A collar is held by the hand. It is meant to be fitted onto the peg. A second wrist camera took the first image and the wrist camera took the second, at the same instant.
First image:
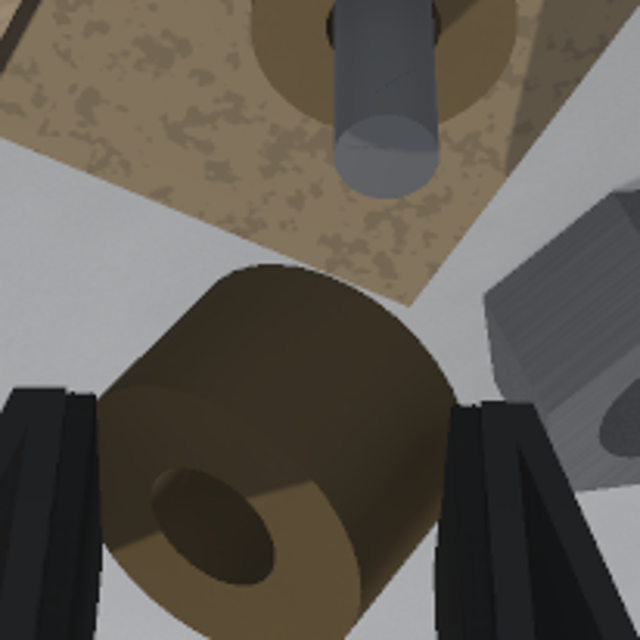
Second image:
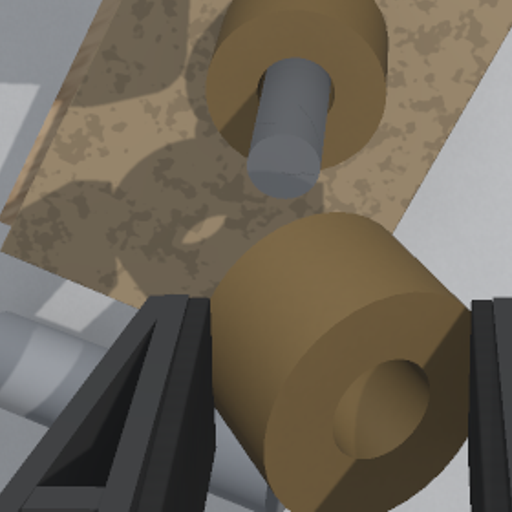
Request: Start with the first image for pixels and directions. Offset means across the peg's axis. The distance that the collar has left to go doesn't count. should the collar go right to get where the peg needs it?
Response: yes
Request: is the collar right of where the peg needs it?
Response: no
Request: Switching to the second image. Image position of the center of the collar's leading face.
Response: (305, 318)
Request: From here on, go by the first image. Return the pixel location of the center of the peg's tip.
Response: (386, 157)
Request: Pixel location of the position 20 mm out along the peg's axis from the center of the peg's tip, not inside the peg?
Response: (390, 324)
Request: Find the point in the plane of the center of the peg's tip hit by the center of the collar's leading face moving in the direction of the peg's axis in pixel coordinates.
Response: (329, 154)
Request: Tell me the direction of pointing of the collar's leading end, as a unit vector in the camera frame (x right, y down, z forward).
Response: [0.53, -0.57, 0.63]
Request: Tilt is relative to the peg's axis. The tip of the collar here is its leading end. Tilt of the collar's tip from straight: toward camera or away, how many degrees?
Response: Away, 2.1°
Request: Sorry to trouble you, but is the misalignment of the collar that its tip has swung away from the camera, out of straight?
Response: Yes
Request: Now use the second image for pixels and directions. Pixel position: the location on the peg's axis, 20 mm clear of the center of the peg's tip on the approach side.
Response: (266, 267)
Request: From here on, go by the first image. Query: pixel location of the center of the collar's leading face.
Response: (328, 398)
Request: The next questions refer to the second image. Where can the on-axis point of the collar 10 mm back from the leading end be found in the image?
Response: (355, 377)
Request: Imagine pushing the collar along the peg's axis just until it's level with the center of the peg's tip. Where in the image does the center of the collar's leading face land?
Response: (323, 168)
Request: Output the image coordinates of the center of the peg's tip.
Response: (283, 166)
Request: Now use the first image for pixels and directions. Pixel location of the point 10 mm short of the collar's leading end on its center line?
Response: (252, 483)
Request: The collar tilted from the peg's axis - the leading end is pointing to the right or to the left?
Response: Right
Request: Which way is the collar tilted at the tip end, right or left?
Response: Right
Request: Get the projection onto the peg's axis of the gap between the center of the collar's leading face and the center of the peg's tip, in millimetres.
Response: 28.2 mm
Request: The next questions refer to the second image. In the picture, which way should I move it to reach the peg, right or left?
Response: left
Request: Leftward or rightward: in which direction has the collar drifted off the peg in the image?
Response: Rightward
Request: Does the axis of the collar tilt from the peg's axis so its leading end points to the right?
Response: No
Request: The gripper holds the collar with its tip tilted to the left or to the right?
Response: The tip is tilted to the left.
